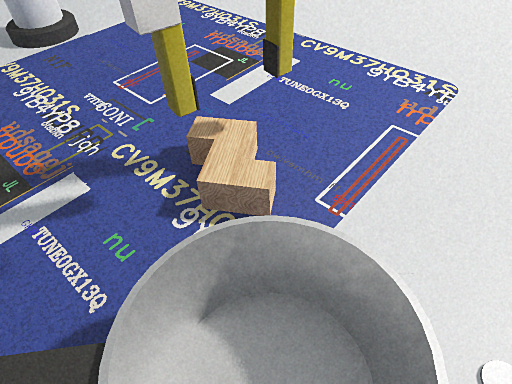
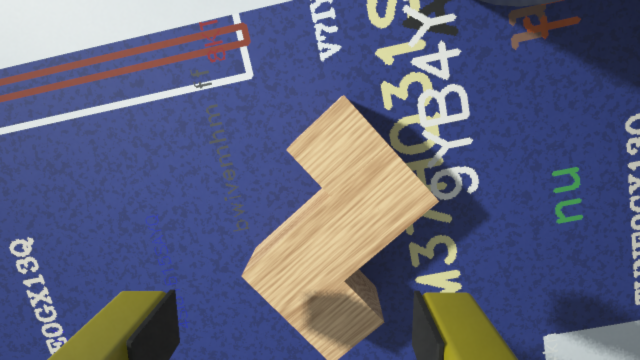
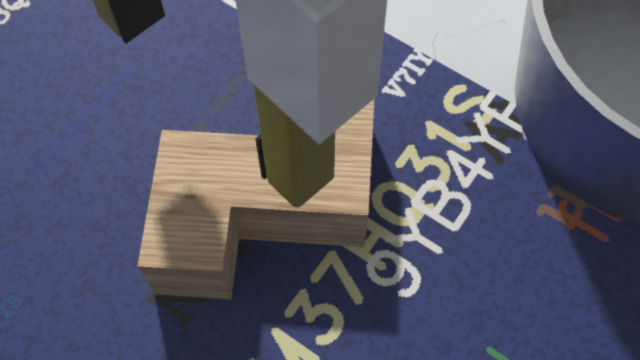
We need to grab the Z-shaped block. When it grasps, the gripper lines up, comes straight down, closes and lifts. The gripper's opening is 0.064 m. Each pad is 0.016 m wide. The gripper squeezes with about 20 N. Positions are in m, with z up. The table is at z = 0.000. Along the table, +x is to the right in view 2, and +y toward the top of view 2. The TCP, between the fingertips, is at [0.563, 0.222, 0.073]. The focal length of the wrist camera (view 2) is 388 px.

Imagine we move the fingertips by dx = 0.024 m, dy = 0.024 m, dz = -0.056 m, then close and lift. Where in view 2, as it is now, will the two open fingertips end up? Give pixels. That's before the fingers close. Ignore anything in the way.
[286, 185] and [446, 185]

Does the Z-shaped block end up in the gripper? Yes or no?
Yes
